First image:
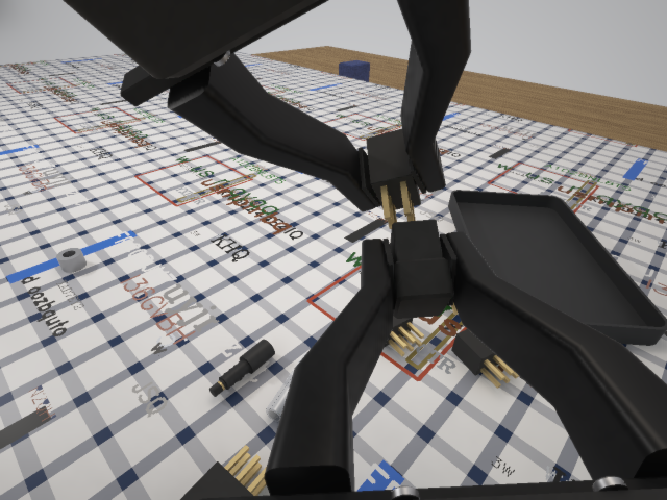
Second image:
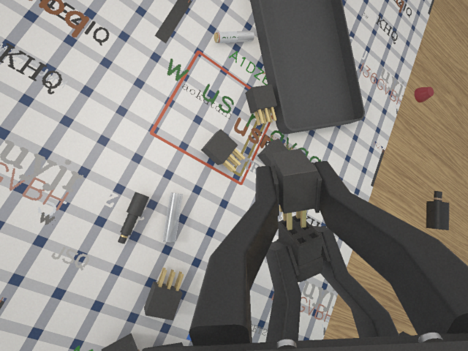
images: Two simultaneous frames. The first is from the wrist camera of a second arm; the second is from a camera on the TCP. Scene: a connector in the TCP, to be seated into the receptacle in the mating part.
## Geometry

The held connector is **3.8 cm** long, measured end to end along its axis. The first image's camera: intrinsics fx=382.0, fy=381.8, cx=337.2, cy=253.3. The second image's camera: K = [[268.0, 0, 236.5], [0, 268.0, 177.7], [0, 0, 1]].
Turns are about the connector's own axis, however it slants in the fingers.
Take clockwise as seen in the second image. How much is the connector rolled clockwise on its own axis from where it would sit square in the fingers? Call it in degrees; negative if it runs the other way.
-8
